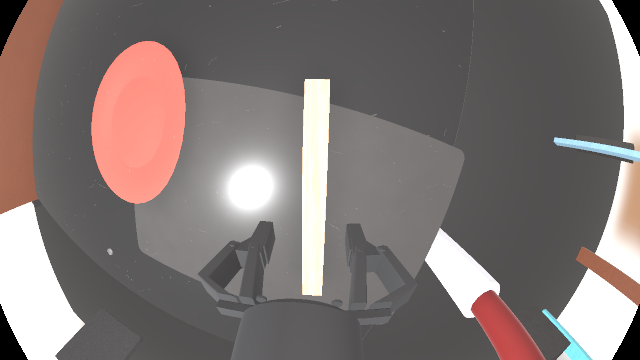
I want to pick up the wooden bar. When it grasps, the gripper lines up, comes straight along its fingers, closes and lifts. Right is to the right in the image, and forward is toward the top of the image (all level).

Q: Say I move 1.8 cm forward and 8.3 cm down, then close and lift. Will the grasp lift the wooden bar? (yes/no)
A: yes

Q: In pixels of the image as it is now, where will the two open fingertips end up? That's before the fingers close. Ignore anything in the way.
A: (289, 183) and (339, 184)

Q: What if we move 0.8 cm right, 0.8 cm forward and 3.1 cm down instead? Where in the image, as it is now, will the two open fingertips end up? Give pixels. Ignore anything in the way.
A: (290, 207) and (352, 209)

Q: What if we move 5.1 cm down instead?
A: (285, 208) and (340, 209)

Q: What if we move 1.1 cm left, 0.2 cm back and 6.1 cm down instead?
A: (276, 207) and (329, 208)

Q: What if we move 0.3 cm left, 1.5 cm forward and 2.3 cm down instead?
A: (275, 203) and (339, 204)

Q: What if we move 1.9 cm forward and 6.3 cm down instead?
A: (286, 186) and (340, 187)

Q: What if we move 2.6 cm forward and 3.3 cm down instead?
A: (280, 187) and (343, 188)

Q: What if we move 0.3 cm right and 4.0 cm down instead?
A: (286, 212) and (345, 213)

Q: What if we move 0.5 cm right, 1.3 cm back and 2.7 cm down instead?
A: (287, 231) and (347, 232)
